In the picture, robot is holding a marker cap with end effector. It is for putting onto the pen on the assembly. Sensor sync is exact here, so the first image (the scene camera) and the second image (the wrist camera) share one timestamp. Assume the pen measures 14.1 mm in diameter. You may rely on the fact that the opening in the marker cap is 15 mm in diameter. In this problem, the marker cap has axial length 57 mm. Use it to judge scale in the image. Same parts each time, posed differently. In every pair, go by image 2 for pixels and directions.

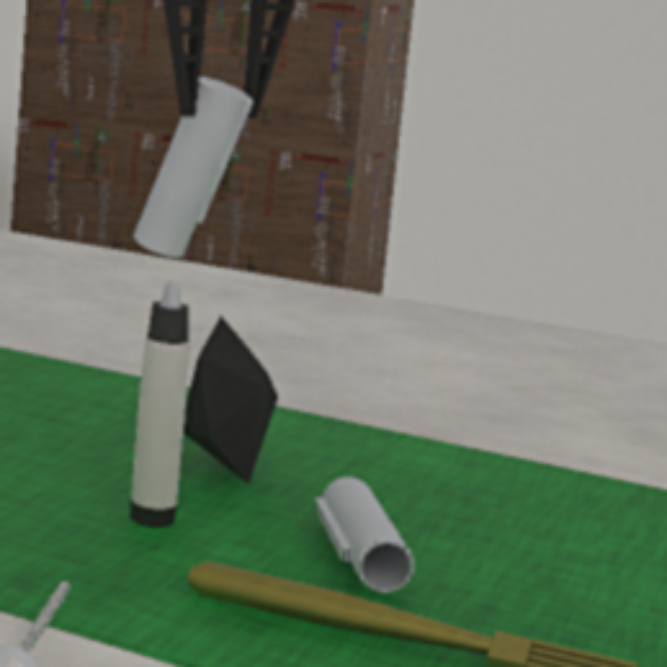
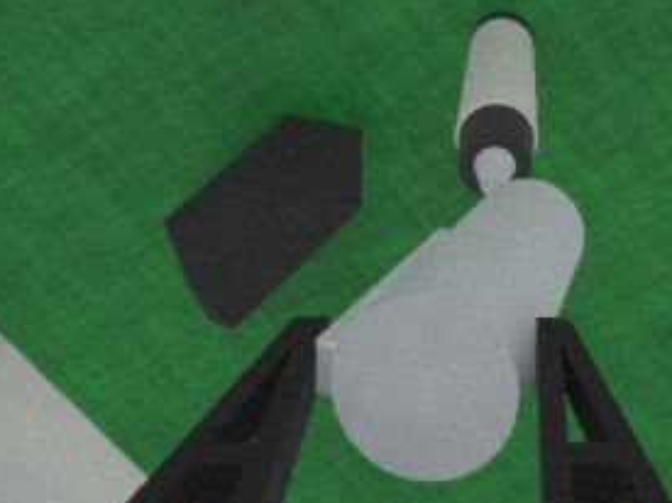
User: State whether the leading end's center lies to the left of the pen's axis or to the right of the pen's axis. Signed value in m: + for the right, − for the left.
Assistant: 0.0056

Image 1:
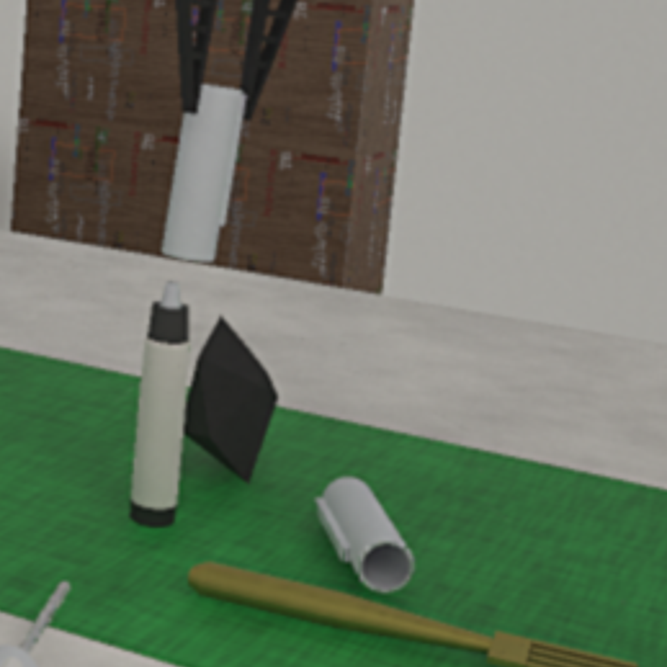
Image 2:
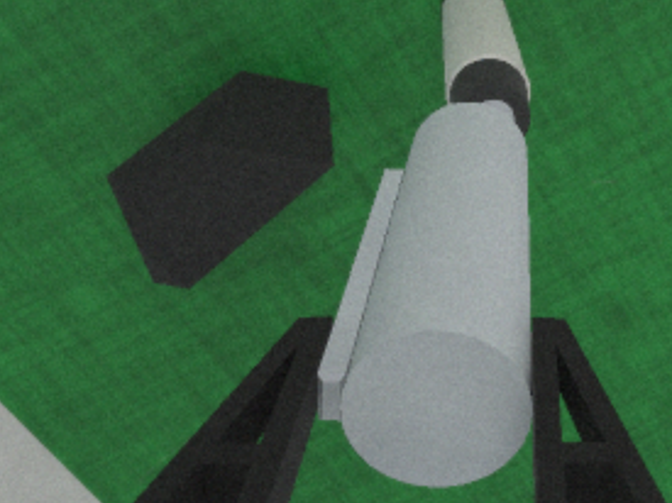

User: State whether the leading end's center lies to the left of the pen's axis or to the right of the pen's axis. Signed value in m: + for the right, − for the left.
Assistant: -0.0045

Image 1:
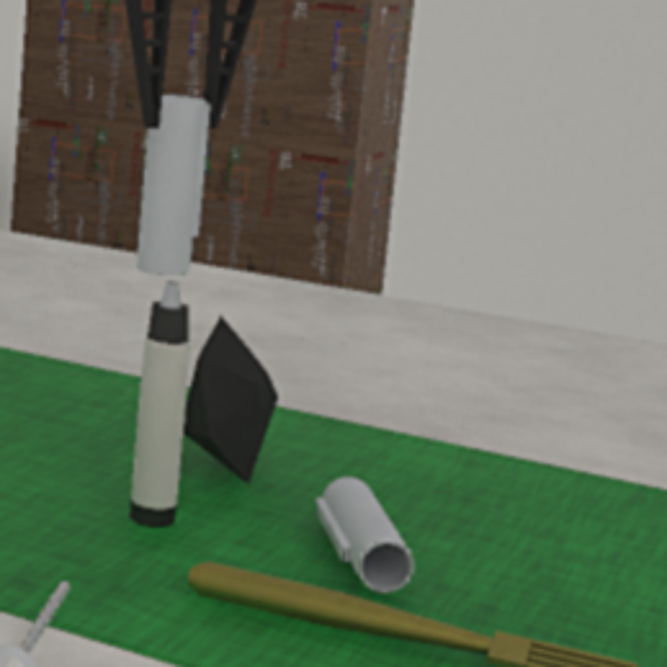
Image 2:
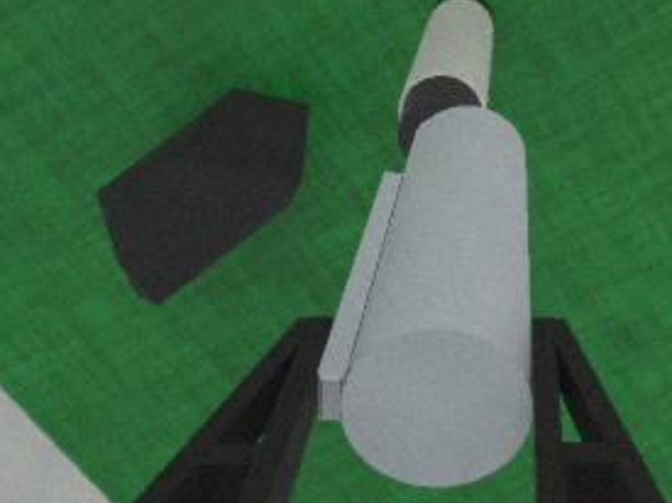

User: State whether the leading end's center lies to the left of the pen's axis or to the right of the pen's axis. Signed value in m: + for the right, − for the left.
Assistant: 0.0054

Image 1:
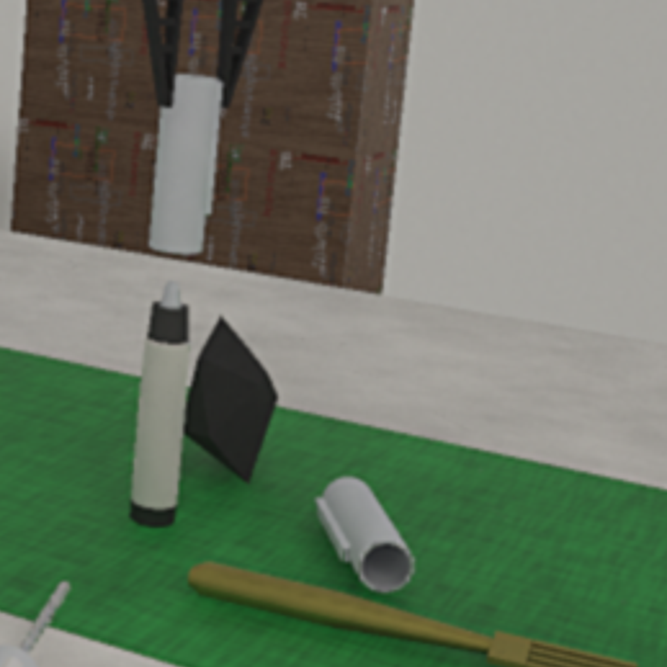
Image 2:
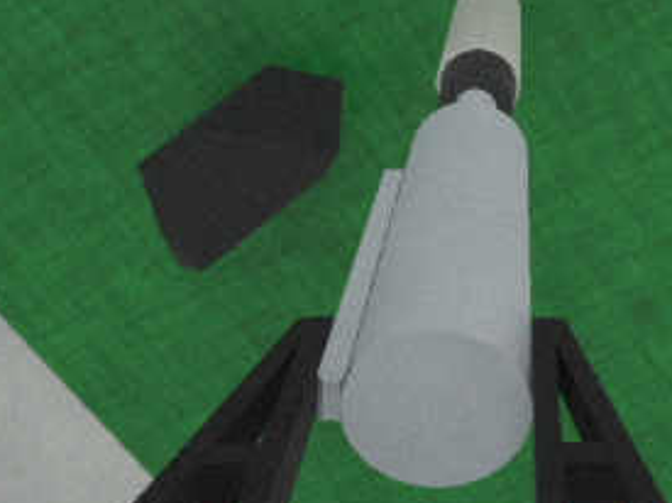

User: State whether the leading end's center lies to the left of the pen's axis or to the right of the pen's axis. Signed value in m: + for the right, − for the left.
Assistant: 0.0000

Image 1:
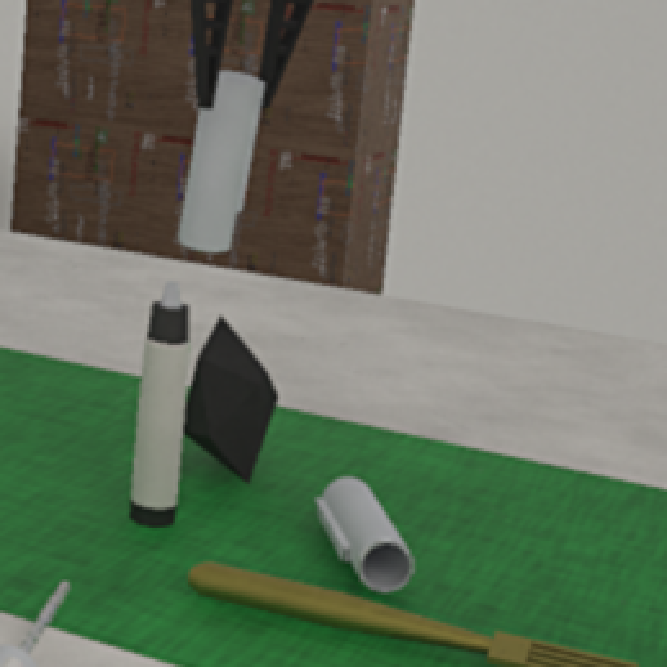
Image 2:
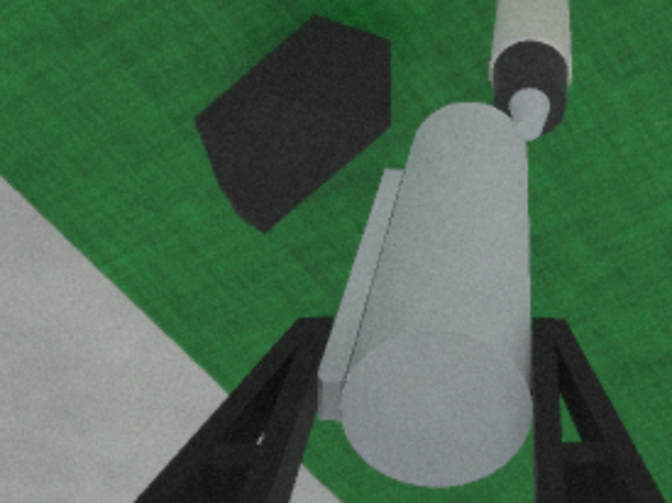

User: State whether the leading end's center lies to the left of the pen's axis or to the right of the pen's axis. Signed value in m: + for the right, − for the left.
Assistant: -0.0090

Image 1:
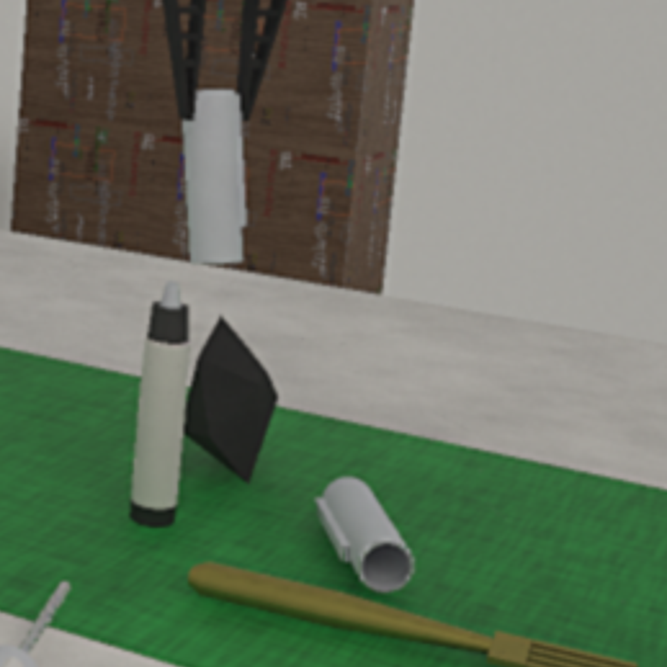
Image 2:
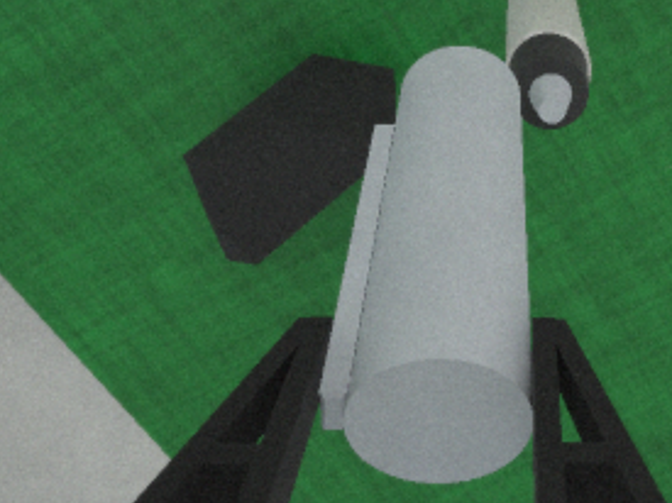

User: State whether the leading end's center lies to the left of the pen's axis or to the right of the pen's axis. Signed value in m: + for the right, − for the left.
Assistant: -0.0138
